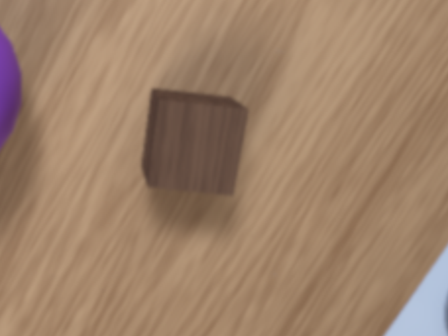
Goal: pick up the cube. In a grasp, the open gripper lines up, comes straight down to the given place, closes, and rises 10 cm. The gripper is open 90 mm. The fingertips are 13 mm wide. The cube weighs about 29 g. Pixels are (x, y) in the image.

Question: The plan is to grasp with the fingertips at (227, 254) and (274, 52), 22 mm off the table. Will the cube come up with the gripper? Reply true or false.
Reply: false
